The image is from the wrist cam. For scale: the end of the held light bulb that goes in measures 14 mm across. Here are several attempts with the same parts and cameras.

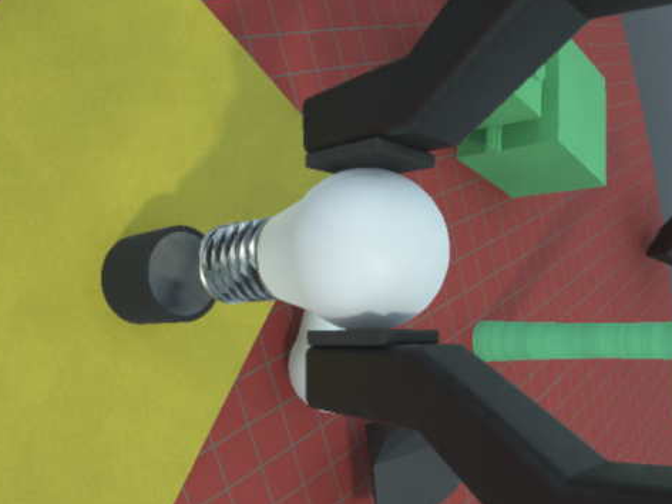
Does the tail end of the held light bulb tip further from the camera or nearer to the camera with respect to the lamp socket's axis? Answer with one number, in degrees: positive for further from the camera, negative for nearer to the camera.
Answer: 7

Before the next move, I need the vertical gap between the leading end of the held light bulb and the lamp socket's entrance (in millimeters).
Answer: 9

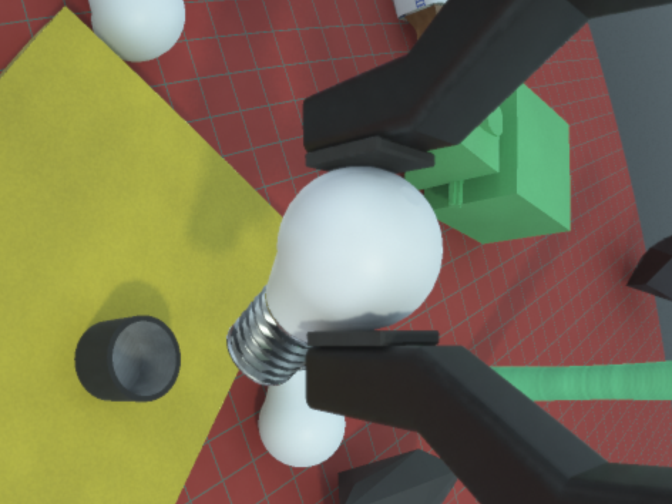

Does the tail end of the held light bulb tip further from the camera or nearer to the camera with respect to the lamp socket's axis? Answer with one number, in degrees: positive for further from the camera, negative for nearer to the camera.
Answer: -2

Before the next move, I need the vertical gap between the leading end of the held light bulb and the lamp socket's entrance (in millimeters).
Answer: 31
